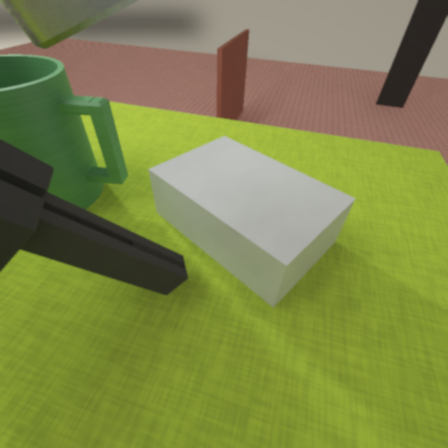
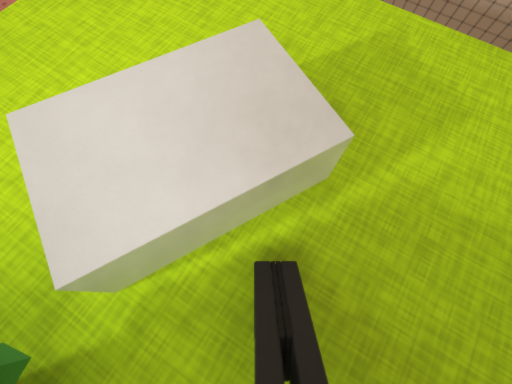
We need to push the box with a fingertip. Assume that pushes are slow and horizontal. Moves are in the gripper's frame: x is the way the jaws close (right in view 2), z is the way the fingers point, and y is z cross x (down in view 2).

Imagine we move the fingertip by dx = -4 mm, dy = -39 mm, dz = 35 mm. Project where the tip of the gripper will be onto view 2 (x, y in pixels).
(263, 168)

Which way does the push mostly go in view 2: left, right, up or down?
up

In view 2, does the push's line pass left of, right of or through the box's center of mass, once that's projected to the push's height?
Right of it

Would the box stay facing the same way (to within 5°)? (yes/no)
no

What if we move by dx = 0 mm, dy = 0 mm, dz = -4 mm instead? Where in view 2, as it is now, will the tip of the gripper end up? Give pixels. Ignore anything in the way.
(275, 286)

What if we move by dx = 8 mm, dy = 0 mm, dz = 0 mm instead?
(292, 279)

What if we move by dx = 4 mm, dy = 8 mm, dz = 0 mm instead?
(283, 294)
